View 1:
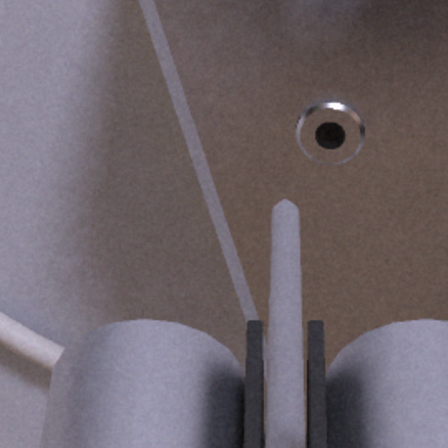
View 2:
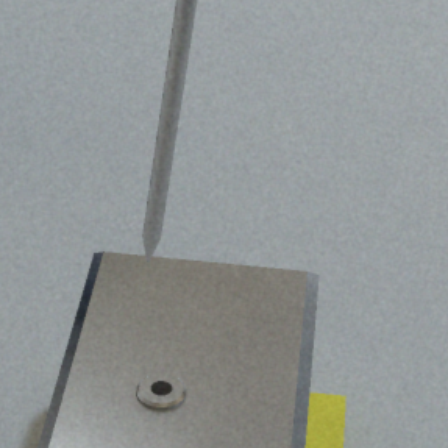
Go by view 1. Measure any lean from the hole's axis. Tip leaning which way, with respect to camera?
Away from the camera.
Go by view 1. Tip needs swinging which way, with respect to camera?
Toward the camera.
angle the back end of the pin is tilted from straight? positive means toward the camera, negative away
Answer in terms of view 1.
+9°
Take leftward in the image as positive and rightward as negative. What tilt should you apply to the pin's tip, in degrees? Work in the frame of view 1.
-3°
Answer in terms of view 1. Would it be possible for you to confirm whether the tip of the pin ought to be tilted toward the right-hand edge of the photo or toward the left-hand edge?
It ought to be tilted toward the right-hand edge.
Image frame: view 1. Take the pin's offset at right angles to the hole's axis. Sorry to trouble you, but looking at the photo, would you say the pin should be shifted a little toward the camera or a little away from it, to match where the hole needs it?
away
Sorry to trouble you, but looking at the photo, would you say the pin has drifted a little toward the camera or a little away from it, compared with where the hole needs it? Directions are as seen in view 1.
toward
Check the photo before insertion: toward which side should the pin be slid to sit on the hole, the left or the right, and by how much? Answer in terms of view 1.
The right, 3.3 mm
